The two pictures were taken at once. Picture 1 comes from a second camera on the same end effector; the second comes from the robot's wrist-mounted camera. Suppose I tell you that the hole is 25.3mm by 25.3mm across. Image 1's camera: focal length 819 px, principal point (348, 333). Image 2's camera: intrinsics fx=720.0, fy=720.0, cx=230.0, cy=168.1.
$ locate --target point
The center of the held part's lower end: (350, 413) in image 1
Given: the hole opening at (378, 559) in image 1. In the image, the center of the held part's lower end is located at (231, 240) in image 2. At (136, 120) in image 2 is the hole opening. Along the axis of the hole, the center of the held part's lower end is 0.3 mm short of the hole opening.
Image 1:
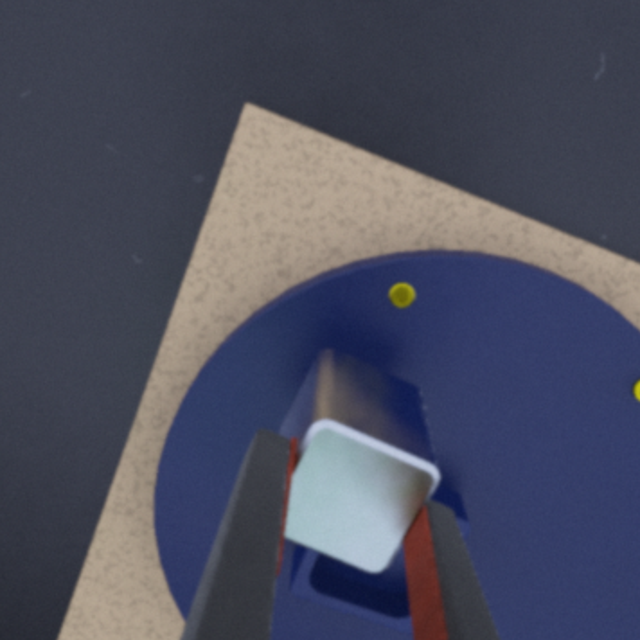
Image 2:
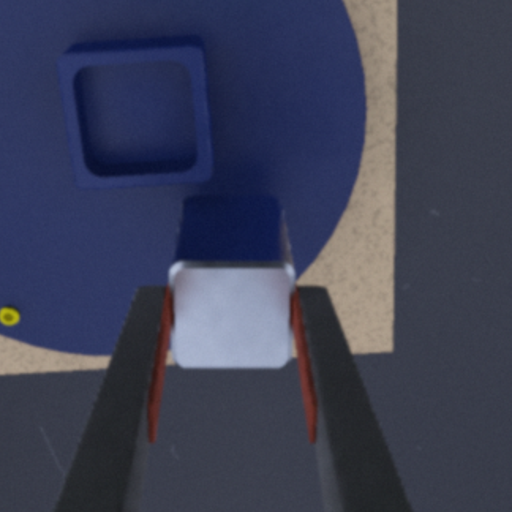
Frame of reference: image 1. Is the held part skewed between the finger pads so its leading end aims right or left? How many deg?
0°

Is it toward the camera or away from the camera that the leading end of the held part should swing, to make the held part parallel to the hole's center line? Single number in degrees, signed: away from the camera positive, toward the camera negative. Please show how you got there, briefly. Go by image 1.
If it were straight, the held part would be seen about 24° from end-on
It's seen about 25° from end-on
Its tail end leans 25 - 24 = 1° away from the camera, so its leading end points toward the camera
So: 1

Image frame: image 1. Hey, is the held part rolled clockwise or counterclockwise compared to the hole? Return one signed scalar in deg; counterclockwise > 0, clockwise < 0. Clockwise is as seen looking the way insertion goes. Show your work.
Across its leading end, its midline runs from (303, 392) to (396, 433)
Matched to the hole, that would run from (301, 395) to (398, 430)
So it's rolled about 4° clockwise
So: -4

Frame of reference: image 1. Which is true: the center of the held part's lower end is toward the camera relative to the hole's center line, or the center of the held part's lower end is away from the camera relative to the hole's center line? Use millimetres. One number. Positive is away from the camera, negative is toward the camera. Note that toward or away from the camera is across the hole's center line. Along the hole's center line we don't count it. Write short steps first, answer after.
Image 1: leading end at (350, 413), hole at (378, 559)
Image 2: leading end at (231, 240), hole at (136, 120)
Let g be the gap along the axis, d the offset away from image 1's camera, and s the offset to the right in image 1
s ≈ -4.3 mm
In image 1 it looks -28.8 mm out along the axis: 0.56 g + 0.83 d + 0.02 s = -28.8
In image 2 it looks 16.8 mm out along the axis: 0.31 g - 0.57 d + 0.76 s = 16.8
Solving: g = 0.5 mm, d = -34.9 mm
So: -34.9

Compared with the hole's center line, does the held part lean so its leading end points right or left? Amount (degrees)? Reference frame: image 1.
0°

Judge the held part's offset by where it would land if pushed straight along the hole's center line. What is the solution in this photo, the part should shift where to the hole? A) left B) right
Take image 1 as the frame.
B

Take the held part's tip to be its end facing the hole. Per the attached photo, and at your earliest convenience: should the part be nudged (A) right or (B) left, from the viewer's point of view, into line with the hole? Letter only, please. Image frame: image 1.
A
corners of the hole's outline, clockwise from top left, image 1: (346, 492), (456, 531), (409, 623), (303, 587)
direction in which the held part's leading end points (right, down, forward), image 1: [0.00, -0.33, 0.94]
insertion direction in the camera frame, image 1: [-0.01, -0.32, 0.95]
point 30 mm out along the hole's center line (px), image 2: (115, 169)
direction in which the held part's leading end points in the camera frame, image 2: [0.00, -0.33, 0.94]
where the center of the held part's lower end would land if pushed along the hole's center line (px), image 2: (231, 239)
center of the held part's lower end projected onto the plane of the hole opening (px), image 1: (350, 412)

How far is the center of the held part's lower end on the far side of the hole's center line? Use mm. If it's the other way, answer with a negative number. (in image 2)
24.8
